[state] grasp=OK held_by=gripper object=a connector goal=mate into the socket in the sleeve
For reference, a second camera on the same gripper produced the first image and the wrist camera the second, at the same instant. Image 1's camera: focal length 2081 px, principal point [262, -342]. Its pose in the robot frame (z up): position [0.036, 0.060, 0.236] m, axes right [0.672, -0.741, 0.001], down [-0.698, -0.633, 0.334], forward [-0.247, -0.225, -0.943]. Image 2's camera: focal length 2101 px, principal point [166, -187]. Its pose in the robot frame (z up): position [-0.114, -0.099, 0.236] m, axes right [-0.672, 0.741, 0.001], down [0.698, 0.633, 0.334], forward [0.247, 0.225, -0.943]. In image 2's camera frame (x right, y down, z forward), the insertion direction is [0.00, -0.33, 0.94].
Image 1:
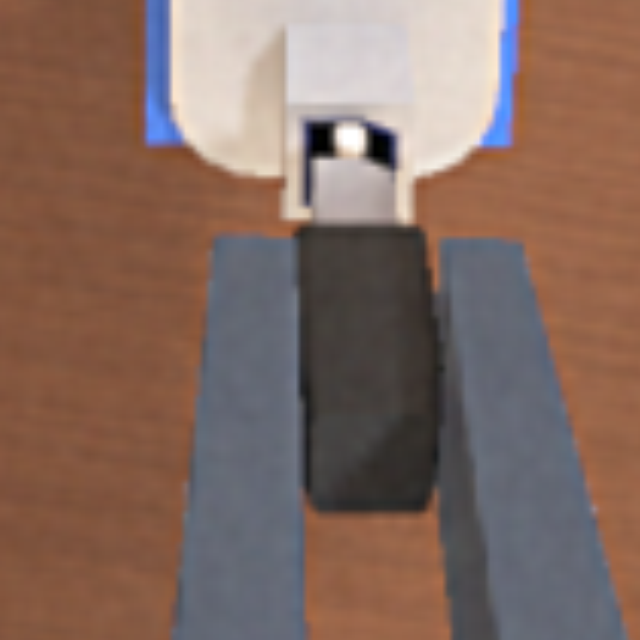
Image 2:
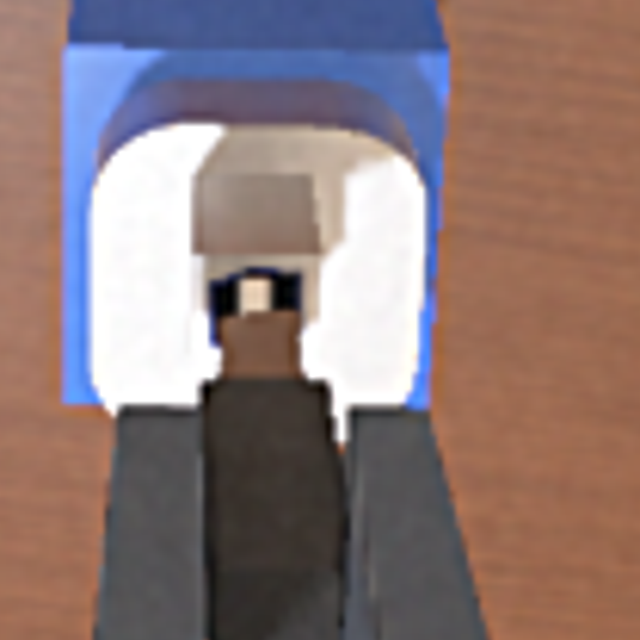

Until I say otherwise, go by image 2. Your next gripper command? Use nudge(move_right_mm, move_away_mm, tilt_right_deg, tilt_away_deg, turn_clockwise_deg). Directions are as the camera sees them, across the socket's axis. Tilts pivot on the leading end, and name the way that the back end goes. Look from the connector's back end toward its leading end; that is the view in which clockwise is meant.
nudge(0.0, 0.0, 0, 0, 0)
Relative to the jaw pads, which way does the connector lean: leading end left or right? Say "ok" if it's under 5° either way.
ok
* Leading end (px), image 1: [352, 195]
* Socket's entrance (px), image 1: [349, 163]
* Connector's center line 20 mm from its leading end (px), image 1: [362, 336]
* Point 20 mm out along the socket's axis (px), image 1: [359, 295]
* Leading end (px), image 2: [257, 347]
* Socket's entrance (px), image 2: [255, 314]
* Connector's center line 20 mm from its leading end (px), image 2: [267, 489]
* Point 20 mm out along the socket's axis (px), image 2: [264, 449]
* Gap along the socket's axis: 0.53 cm
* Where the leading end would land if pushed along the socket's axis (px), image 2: [255, 314]
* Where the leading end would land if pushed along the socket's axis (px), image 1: [349, 163]
